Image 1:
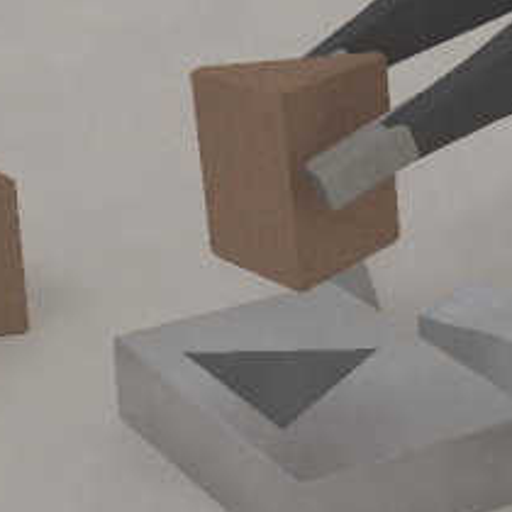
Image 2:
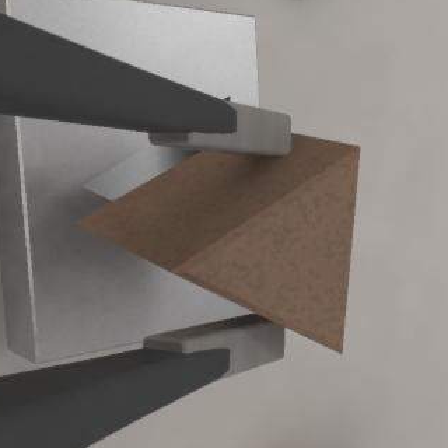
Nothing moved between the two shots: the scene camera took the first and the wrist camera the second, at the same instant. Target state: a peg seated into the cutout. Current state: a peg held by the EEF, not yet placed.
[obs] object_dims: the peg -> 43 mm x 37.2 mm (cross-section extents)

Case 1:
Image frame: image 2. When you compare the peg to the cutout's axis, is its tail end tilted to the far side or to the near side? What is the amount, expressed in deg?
far side, 1°

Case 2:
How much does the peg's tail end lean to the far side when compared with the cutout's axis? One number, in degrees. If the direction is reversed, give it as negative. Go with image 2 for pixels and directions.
+1
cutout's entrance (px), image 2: (189, 181)
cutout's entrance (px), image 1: (281, 375)

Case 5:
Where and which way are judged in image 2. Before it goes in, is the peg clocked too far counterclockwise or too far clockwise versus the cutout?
clockwise
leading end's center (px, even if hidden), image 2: (190, 216)
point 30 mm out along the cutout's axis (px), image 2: (252, 181)
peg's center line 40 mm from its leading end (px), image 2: (293, 256)
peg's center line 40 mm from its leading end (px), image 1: (286, 82)
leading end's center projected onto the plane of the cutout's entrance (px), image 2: (148, 212)
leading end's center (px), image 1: (304, 264)
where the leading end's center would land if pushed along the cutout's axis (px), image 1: (305, 352)

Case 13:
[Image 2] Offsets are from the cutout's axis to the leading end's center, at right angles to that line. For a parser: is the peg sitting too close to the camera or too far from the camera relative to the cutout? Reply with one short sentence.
It is too close to the camera.

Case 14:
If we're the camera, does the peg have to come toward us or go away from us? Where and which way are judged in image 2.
away from us
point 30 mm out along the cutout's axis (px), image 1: (278, 248)

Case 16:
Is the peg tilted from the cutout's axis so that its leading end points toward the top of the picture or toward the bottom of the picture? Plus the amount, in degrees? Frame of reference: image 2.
up, 9°
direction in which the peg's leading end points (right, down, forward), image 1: [0.08, 0.93, 0.37]
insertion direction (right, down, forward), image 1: [0.00, 0.87, 0.49]

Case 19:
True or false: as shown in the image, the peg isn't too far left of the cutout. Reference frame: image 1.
True

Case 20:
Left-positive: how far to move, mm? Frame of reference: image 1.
5.6 mm
